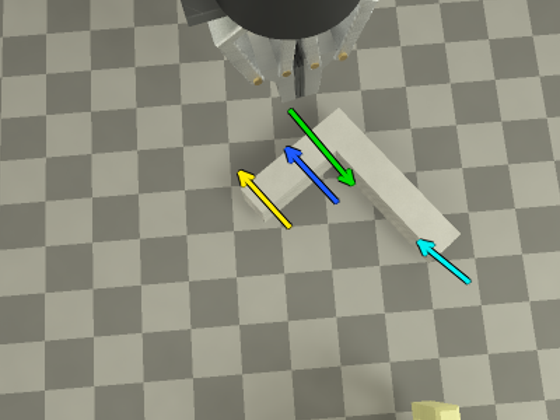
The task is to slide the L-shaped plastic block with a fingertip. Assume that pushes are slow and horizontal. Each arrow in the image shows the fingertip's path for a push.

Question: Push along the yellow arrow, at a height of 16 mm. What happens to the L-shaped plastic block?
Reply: It slides, and turns clockwise by about 30° (seen from above).
